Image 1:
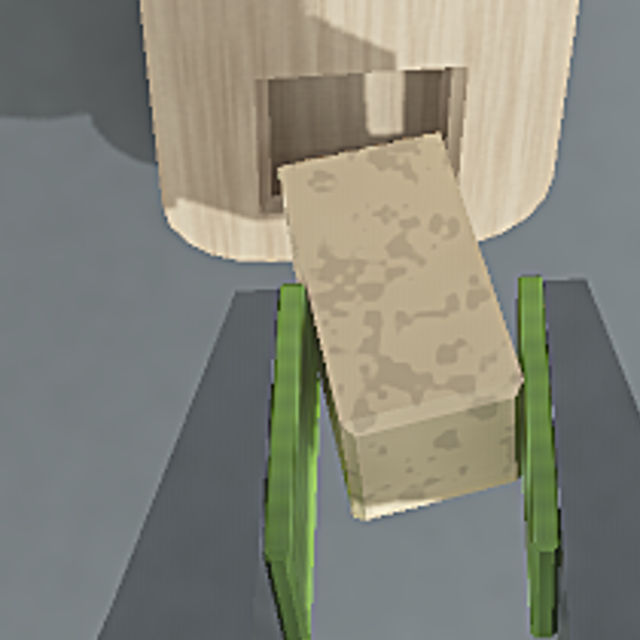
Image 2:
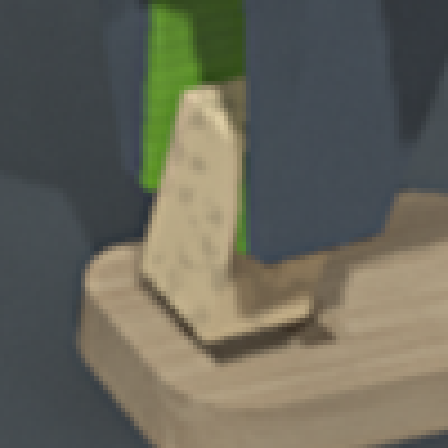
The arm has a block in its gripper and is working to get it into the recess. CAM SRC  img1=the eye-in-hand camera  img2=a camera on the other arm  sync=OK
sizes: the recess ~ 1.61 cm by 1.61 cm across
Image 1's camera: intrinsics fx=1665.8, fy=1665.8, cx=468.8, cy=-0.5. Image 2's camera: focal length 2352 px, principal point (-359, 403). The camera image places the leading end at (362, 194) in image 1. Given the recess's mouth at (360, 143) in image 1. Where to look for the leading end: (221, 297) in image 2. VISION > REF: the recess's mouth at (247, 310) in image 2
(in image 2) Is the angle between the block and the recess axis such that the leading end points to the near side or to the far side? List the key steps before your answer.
If it were straight, the block would be seen about 57° from end-on
It's seen about 52° from end-on
Its back end leans 57 - 52 = 5° to the near side, so its leading end points to the far side
Answer: far side

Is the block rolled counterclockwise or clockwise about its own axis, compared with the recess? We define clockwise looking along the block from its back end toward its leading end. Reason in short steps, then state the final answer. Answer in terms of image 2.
Across its leading end, its midline runs from (176, 308) to (265, 286)
Matched to the recess, that would run from (174, 306) to (267, 289)
So it's rolled about 5° counterclockwise
Answer: counterclockwise

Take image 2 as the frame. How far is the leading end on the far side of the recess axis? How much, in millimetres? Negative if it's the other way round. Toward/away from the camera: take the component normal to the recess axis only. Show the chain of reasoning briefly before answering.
Image 2: leading end at (221, 297), recess at (247, 310)
Image 1: leading end at (362, 194), recess at (360, 143)
Let g be the gap along the axis, d the offset away from image 2's camera, and s the offset to the right in image 2
s ≈ -3.3 mm
In image 2 it looks 1.0 mm out along the axis: 0.84 g + 0.55 d = 1.0
In image 1 it looks 4.6 mm out along the axis: 0.76 g - 0.41 d - 0.5 s = 4.6
Solving: g = 2.7 mm, d = -2.3 mm
Answer: -2.3

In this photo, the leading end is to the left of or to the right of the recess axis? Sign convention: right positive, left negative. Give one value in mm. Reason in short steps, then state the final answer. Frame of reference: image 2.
Leading end at (221, 297), recess at (247, 310)
Gap along the axis ≈ 2.7 mm
Pushed straight in, it lands at (218, 316)
Its miss has a component of 27.7 px left
Scale that way ≈ 8.47 px/mm
Offset = 27.7 / 8.47 = 3.3 mm
Answer: -3.3

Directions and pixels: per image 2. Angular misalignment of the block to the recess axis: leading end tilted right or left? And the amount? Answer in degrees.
left, 5°
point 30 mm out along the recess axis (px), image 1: (397, 438)
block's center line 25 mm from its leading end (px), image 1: (430, 429)
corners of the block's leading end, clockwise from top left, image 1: (287, 164), (427, 133), (433, 222), (301, 252)
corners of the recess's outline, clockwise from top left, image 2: (156, 287), (272, 264), (341, 334), (220, 359)
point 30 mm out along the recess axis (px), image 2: (284, 92)
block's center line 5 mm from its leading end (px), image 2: (230, 265)
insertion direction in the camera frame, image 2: [0.01, 0.80, 0.60]
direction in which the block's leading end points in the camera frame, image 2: [-0.04, 0.73, 0.68]
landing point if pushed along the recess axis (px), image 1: (360, 171)

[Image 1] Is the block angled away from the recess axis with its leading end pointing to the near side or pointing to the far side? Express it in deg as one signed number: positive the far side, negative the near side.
1
